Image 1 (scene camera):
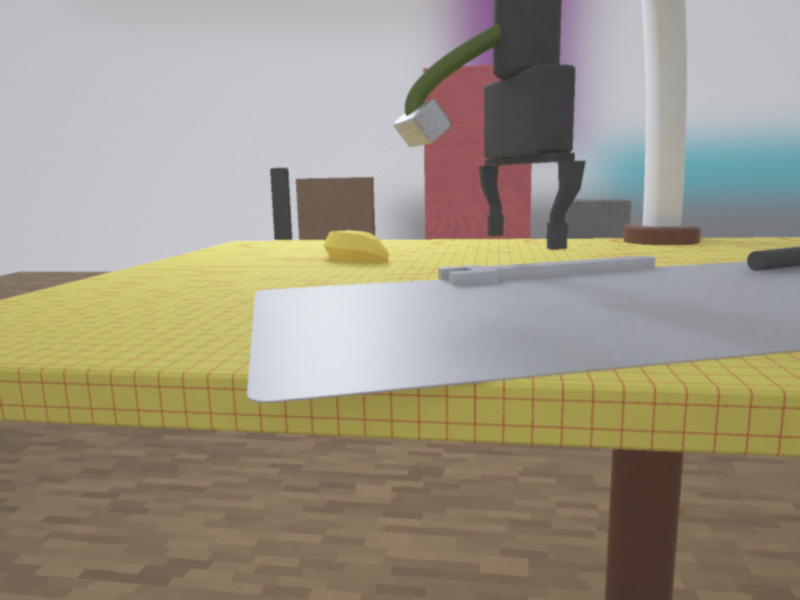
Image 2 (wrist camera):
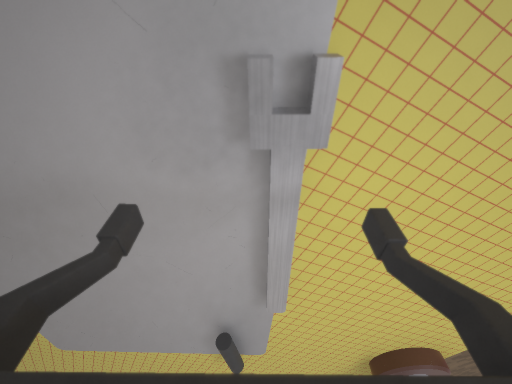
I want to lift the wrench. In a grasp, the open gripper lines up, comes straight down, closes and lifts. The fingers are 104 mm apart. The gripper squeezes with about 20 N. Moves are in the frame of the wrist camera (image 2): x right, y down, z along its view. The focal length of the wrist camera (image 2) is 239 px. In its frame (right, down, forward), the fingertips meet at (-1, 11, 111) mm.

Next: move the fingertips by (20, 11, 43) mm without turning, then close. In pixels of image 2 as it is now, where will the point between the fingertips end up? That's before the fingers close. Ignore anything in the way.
(285, 226)

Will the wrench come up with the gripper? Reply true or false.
true

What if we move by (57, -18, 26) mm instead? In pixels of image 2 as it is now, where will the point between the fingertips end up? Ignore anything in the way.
(353, 179)

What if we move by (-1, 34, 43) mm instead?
(252, 261)

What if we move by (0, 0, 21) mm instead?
(253, 212)

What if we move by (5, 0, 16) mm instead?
(263, 212)

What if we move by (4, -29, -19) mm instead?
(263, 145)

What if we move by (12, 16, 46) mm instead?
(272, 233)
